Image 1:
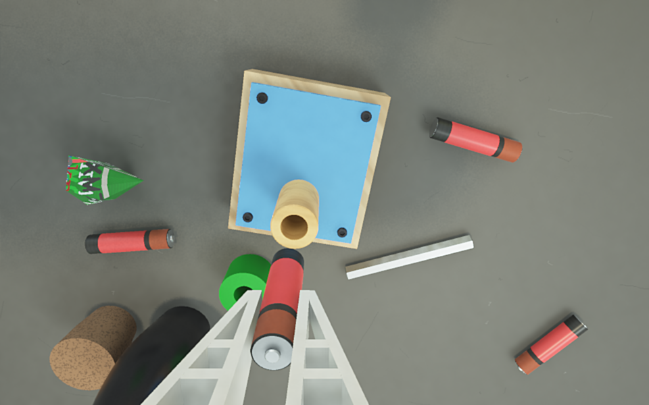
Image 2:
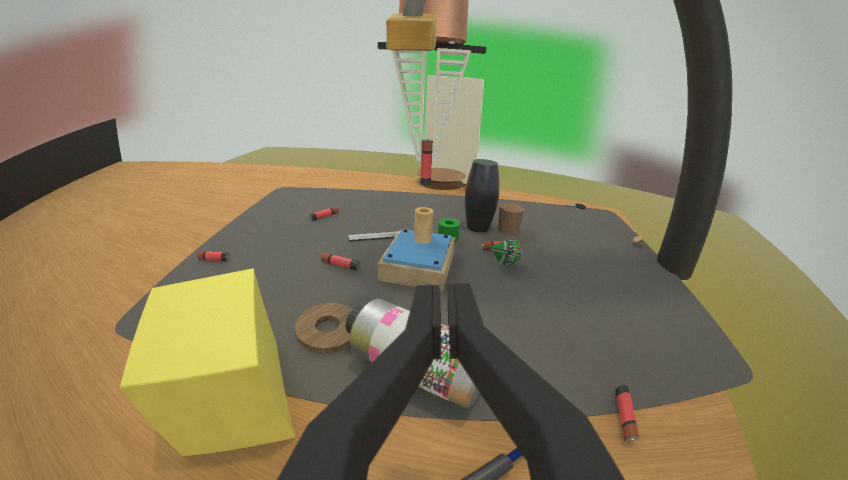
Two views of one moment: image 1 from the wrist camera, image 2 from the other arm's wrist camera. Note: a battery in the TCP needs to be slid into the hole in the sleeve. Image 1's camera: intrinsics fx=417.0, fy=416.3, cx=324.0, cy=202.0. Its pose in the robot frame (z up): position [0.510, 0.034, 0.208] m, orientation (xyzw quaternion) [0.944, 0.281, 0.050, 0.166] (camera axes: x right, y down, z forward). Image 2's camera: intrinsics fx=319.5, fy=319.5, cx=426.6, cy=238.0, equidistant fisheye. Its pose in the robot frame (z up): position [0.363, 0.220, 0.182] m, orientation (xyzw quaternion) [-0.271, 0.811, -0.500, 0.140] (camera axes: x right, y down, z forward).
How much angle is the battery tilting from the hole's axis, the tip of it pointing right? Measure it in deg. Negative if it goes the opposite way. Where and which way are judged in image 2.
0
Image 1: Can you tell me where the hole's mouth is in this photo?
[294, 227]
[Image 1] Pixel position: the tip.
[288, 262]
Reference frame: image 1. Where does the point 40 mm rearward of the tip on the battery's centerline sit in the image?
[274, 341]
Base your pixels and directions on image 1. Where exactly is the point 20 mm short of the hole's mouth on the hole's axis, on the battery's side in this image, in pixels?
[290, 250]
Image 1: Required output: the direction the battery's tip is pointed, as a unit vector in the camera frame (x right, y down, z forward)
[0.00, -0.34, 0.94]
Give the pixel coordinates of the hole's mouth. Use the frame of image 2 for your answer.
[424, 210]
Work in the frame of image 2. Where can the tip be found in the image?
[425, 183]
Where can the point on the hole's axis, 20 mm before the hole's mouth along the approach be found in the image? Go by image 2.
[425, 191]
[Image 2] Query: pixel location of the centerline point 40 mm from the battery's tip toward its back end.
[427, 144]
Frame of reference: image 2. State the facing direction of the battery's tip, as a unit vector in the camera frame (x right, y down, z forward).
[-0.04, 0.89, 0.46]
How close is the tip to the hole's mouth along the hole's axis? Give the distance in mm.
28 mm
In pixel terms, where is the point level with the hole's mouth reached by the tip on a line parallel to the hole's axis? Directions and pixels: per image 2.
[424, 210]
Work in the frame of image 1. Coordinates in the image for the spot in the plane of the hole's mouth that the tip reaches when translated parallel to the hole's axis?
[294, 227]
